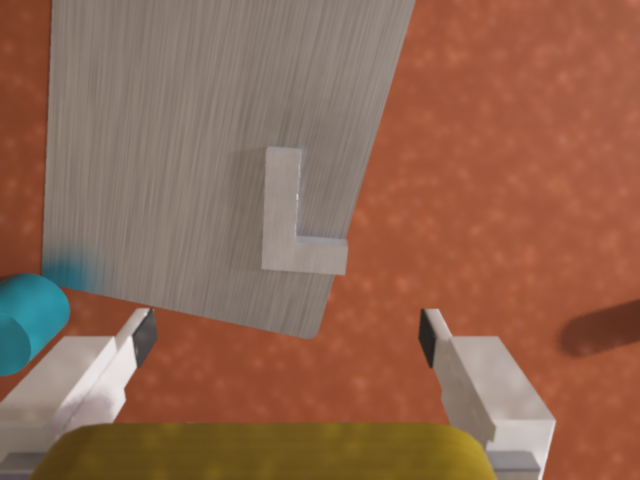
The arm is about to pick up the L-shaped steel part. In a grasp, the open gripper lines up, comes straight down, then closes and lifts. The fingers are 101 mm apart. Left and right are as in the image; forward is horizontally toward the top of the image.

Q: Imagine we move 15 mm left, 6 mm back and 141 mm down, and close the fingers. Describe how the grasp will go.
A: The fingers miss it, and close on air.

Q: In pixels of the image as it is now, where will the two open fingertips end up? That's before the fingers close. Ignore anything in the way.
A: [205, 221] and [352, 222]
